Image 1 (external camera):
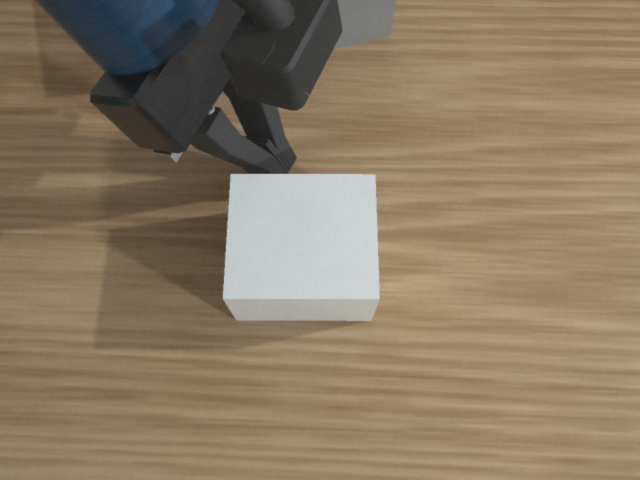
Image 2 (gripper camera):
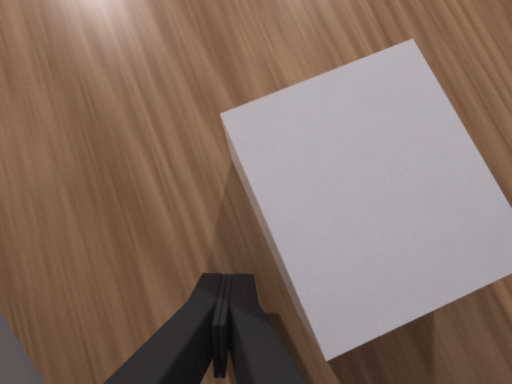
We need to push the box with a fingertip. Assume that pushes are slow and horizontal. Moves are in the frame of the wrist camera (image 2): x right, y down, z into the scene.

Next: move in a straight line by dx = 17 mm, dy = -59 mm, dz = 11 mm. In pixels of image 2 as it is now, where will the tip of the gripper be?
[267, 153]

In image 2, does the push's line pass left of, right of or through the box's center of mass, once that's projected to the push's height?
Left of it

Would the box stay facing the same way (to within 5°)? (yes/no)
no
